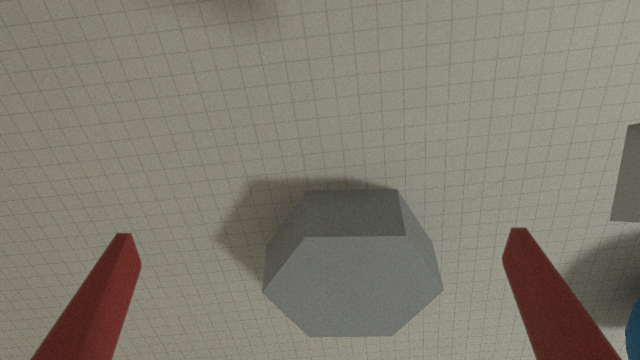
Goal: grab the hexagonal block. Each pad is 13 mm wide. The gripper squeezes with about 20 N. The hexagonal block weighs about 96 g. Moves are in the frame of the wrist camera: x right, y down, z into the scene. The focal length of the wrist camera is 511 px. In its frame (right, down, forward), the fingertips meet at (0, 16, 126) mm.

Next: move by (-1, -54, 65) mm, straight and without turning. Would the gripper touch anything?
Yes.

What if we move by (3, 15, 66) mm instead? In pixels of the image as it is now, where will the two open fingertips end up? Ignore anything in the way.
(208, 264) and (451, 261)
